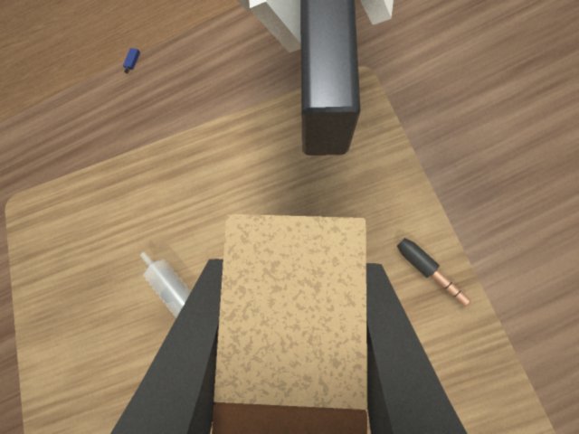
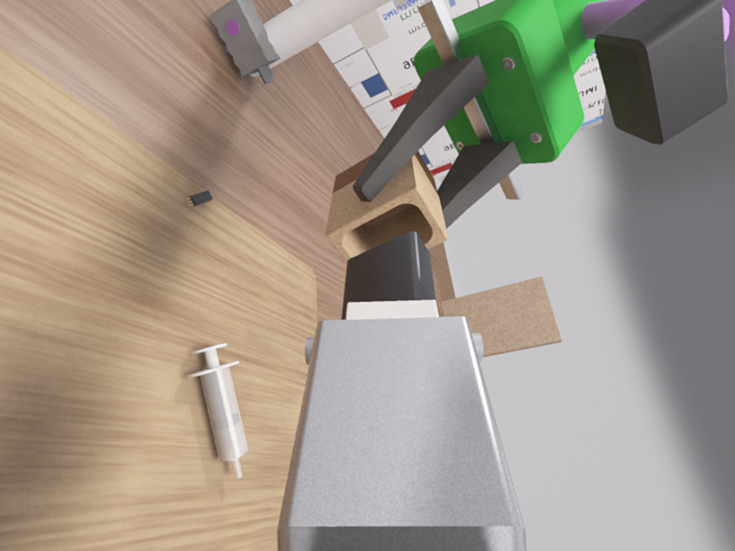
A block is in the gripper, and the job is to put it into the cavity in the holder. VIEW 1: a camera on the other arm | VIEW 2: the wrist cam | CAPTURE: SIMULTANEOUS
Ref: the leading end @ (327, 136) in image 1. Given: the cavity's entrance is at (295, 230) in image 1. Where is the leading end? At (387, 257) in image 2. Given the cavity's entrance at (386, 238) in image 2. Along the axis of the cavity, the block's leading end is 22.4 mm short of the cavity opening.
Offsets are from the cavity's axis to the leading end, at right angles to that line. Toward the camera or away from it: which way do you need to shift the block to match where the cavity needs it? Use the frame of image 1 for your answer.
Away
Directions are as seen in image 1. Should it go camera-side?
No.
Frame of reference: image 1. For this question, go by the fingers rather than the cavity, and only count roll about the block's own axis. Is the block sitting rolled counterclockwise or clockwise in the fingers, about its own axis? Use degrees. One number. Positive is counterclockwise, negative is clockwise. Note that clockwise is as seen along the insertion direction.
27
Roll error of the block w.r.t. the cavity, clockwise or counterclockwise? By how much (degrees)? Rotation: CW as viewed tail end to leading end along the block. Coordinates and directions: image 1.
Clockwise, 1°
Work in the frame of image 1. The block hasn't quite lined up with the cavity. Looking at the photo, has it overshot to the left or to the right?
It has overshot to the right.
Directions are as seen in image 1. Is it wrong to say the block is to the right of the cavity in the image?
No
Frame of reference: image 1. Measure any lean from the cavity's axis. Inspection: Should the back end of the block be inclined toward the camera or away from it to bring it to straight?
The back end should be inclined 2° toward the camera.
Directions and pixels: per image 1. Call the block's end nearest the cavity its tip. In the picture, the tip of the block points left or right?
right
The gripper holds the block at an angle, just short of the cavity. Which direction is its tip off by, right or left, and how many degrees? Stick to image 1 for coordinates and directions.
Right, 2 degrees
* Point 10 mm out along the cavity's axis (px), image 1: (296, 190)
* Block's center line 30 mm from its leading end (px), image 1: (324, 29)
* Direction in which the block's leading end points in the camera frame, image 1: [0.00, 0.97, -0.23]
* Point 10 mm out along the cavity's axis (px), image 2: (387, 254)
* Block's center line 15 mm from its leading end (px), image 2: (388, 290)
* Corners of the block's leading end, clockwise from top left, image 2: (347, 260), (413, 230), (428, 254), (365, 280)
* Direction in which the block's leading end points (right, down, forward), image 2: [0.03, -0.69, 0.72]
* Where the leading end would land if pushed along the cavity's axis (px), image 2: (386, 219)
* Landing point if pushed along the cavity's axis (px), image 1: (326, 228)
